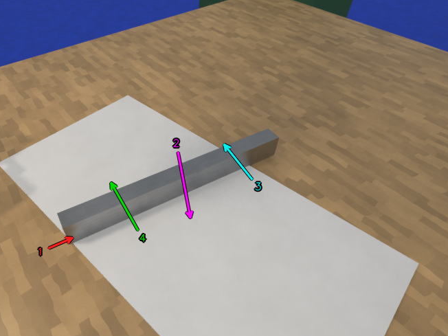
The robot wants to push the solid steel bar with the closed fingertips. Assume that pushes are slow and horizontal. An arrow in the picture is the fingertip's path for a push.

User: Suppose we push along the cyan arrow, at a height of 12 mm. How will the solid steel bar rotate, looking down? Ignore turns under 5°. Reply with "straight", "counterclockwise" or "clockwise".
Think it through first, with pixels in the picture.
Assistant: The push goes from [251, 179] to [224, 144].
In the picture, it goes mostly up.
The center of mass is at [180, 179].
The push's line passes right of the center of mass.
Pushing up, right of the center of mass, turns it counterclockwise.
Answer: counterclockwise
